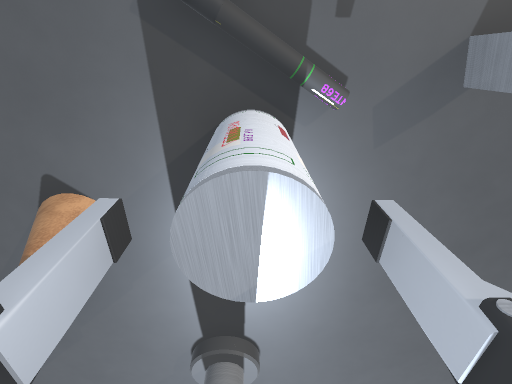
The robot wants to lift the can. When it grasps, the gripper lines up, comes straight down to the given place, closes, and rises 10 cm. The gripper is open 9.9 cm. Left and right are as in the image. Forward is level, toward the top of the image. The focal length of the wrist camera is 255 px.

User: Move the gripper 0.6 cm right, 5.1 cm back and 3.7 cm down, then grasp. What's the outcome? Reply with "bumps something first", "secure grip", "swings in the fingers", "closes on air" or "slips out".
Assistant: slips out
